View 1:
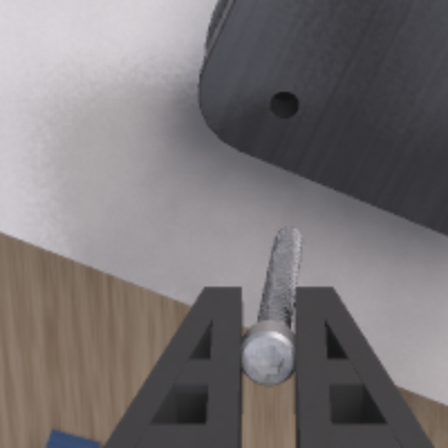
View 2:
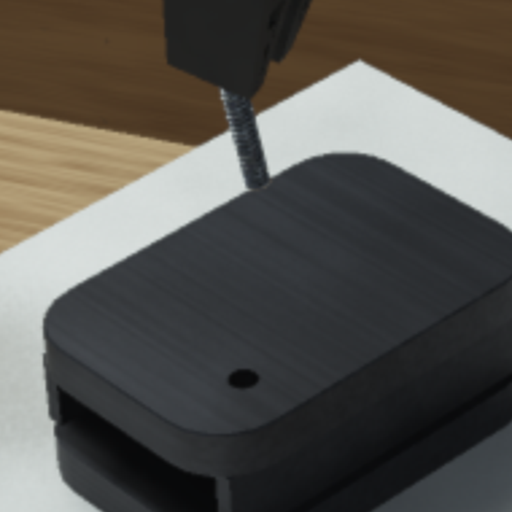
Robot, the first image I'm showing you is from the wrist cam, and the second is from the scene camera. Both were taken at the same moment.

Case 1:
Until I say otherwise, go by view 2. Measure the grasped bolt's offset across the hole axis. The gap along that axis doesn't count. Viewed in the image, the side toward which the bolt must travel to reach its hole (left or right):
Left
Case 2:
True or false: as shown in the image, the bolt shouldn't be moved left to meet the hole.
False
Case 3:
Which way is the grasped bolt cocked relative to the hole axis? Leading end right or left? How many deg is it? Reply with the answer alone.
9° right
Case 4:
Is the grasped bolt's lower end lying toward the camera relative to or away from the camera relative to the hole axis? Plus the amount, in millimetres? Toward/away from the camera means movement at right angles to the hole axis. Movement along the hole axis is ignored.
2 mm toward
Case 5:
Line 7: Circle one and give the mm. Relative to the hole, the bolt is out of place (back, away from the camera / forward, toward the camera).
Forward, toward the camera, 2 mm
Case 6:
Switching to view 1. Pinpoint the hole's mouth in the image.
(284, 105)
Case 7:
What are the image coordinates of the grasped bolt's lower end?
(288, 240)
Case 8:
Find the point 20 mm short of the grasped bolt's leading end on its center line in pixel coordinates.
(277, 306)
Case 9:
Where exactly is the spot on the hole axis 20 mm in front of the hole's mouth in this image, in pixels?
(285, 158)
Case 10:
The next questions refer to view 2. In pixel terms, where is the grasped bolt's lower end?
(257, 182)
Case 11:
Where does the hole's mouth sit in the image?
(243, 378)
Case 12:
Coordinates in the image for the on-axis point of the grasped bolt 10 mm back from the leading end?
(243, 126)
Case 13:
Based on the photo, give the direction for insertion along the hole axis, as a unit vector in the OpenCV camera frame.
[0.09, 0.79, 0.61]
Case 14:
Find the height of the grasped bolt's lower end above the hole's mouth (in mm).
37
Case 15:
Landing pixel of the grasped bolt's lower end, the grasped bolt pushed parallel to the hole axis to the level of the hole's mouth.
(269, 383)
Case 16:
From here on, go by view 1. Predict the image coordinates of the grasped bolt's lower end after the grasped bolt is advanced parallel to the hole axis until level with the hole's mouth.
(285, 128)
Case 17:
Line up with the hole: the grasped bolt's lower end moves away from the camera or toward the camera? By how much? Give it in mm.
4 mm toward
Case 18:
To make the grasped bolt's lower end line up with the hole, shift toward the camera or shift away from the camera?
toward
